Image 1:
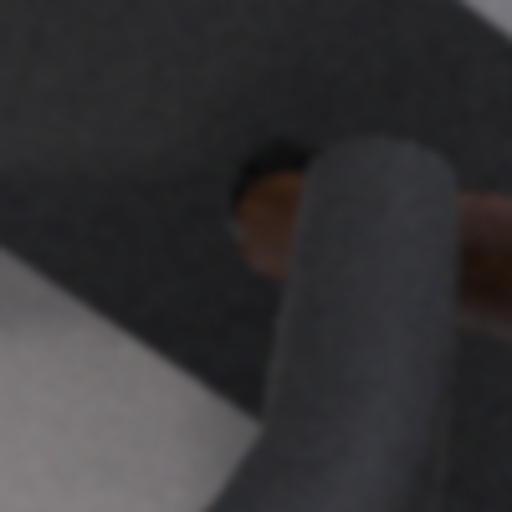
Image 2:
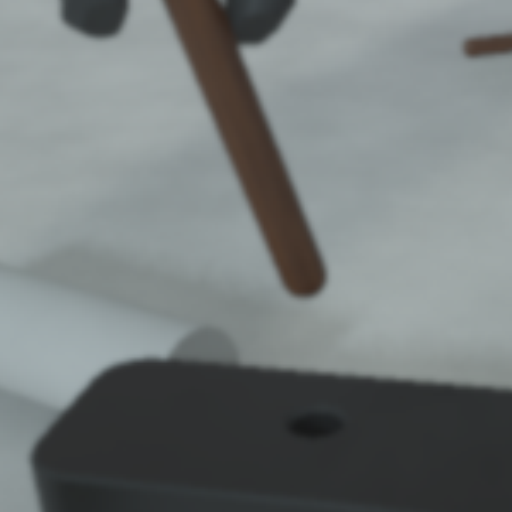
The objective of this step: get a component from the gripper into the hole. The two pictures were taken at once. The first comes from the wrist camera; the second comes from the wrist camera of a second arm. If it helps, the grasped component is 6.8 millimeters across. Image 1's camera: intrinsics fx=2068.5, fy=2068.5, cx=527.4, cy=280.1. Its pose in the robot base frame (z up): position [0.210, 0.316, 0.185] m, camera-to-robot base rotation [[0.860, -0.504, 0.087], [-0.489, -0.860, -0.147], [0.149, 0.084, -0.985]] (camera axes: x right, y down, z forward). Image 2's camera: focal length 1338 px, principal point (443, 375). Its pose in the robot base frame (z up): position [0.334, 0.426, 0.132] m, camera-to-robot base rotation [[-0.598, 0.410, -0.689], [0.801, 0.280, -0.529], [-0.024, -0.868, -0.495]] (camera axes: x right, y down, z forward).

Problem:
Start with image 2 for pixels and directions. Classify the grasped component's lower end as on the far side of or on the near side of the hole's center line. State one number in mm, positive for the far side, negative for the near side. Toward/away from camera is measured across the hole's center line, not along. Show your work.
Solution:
Tip at (311, 294), hole at (316, 421)
Gap along the axis ≈ 20.5 mm
Pushed straight in, it lands at (321, 416)
Its miss has a component of 3.7 px to the far side
Scale that way ≈ 3.47 px/mm
Offset = 3.7 / 3.47 = 1.1 mm
Answer: 1.1
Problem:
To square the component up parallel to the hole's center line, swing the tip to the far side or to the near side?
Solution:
near side
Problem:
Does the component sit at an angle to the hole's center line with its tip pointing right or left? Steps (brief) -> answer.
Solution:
Tip at (311, 294)
30 mm back along its center line: (234, 106)
If it were straight, that would be at (295, 88)
The difference has a component of 61.4 px left
At about 7.71 px/mm, that's 61.4 / 7.71 = 8.0 mm
Its back end leans asin(8.0 / 30) = 15° that way, so its tip points right
Answer: right
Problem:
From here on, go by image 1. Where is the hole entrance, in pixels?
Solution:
(282, 198)
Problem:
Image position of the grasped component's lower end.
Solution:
(274, 224)
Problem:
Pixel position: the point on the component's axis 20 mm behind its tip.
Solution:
(380, 244)
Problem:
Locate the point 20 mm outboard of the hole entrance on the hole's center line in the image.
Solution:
(291, 212)
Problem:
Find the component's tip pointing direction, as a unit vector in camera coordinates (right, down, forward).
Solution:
[-0.42, -0.08, 0.91]
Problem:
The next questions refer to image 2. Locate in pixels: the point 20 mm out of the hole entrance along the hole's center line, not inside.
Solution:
(306, 301)
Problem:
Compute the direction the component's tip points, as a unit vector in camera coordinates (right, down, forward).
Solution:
[0.28, 0.78, 0.57]
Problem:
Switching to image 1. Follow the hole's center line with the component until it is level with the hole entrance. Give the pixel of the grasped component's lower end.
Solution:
(266, 209)
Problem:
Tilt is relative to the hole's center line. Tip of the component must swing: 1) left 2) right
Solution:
2
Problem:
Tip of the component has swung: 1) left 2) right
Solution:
1
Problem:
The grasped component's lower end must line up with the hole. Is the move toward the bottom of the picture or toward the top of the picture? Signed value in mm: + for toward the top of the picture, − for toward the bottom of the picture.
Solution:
0.8
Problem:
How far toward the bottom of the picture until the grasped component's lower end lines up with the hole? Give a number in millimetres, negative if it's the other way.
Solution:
-0.8
